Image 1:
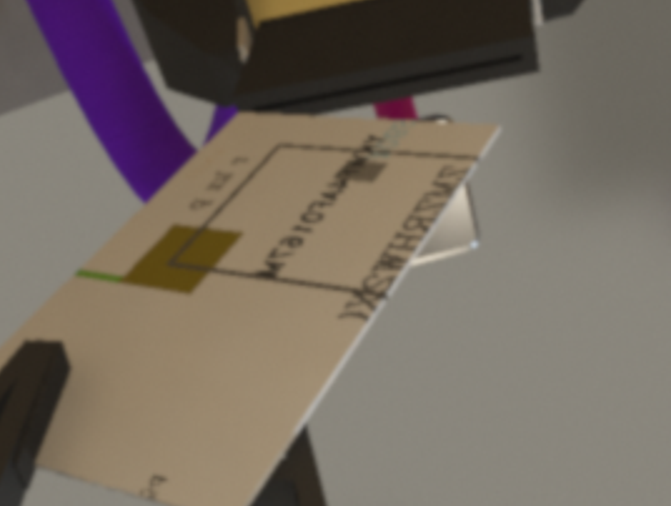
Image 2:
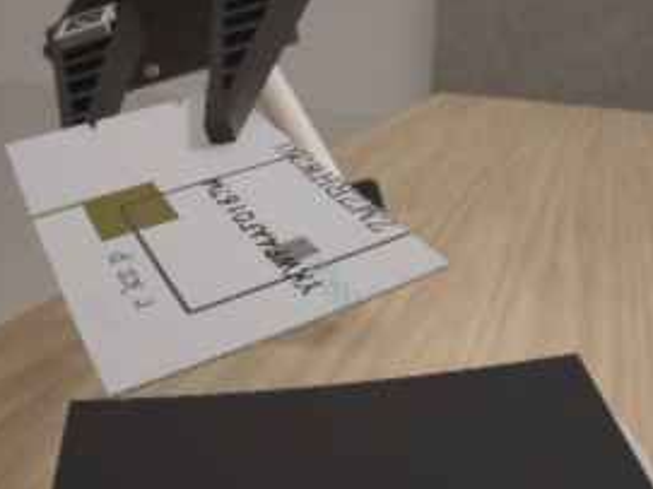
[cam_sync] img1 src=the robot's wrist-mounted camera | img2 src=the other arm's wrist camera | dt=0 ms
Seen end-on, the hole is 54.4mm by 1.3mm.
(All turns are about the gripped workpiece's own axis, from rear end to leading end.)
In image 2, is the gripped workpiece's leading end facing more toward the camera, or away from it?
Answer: toward

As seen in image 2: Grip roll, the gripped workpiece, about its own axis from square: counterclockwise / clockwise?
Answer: clockwise

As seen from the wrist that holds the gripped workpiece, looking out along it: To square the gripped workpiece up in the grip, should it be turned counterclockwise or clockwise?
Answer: clockwise
